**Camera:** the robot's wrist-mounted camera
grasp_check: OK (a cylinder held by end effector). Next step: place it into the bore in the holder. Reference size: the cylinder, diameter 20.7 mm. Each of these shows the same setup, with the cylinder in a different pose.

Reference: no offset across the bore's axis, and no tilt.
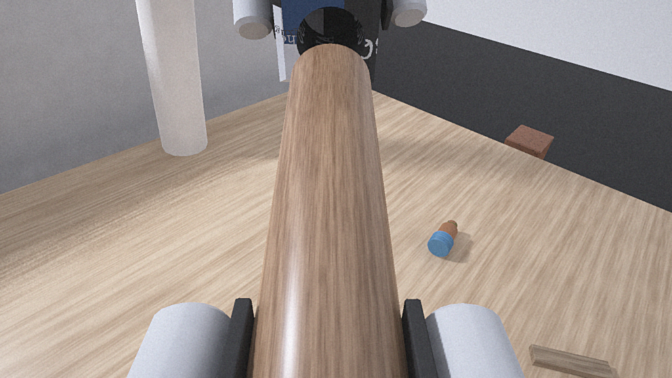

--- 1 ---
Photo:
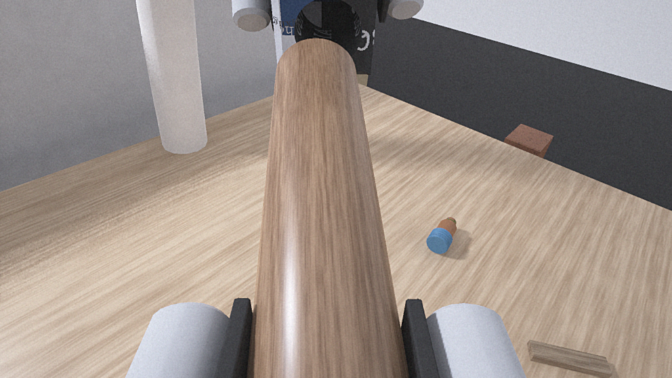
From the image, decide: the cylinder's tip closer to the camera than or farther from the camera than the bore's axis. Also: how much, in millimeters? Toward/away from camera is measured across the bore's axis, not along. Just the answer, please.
closer, 0.1 mm
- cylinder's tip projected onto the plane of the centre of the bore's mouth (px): [318, 32]
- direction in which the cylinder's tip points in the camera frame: [-0.06, -0.73, 0.69]

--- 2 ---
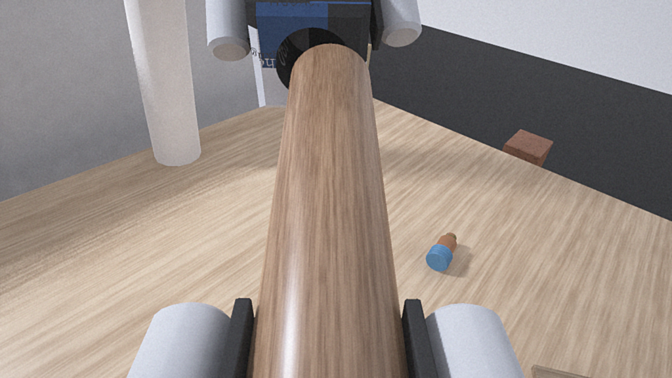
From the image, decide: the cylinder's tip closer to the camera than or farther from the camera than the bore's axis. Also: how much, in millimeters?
farther, 0.7 mm
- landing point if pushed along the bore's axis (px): [330, 69]
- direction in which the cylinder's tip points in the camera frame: [-0.01, -0.71, 0.70]

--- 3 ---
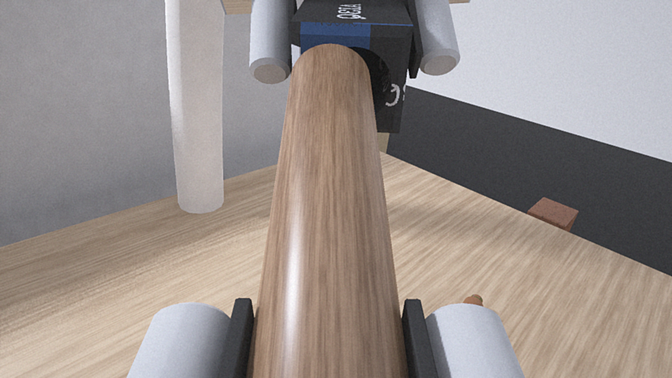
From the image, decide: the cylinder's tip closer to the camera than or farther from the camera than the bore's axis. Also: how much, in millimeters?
closer, 1.9 mm
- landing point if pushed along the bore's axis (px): [331, 76]
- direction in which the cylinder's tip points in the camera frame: [-0.01, -0.71, 0.70]

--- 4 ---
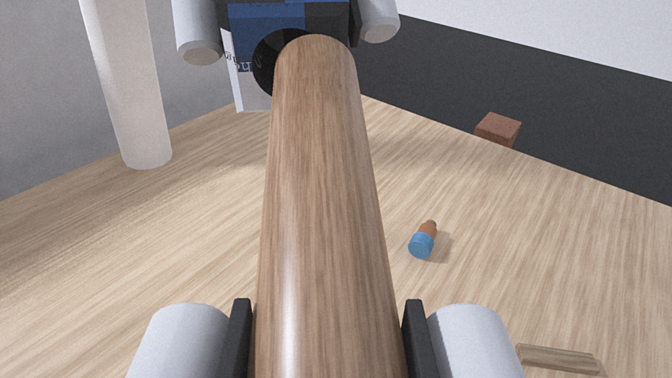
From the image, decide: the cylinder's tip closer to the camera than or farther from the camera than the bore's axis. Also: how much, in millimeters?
farther, 0.1 mm
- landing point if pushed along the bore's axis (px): [314, 67]
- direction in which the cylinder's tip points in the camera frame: [-0.06, -0.74, 0.67]

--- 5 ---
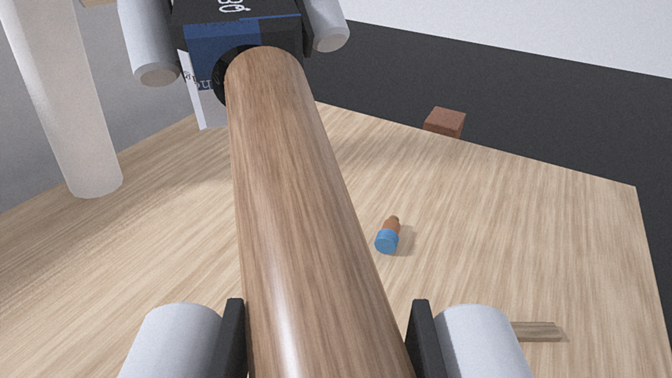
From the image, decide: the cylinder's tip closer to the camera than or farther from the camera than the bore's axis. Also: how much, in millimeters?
closer, 1.6 mm
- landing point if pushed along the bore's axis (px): [263, 74]
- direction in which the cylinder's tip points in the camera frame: [-0.24, -0.69, 0.68]

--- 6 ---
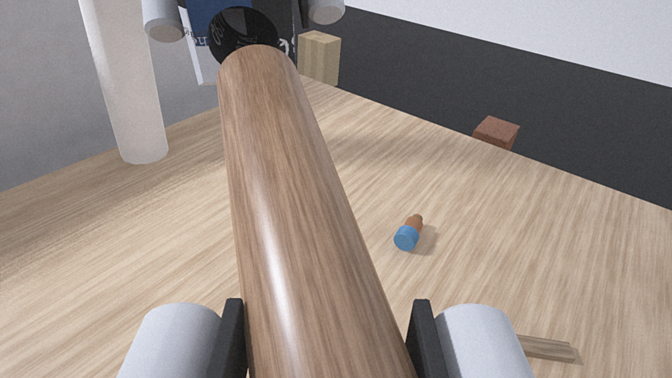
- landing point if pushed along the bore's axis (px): [262, 43]
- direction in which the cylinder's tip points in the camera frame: [-0.26, -0.70, 0.67]

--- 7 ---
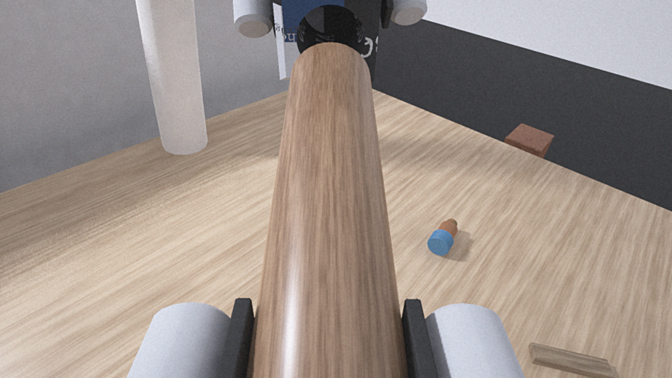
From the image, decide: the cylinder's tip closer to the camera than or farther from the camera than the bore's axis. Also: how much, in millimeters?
closer, 0.1 mm
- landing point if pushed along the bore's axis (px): [330, 40]
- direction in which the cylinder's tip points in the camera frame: [0.00, -0.72, 0.70]
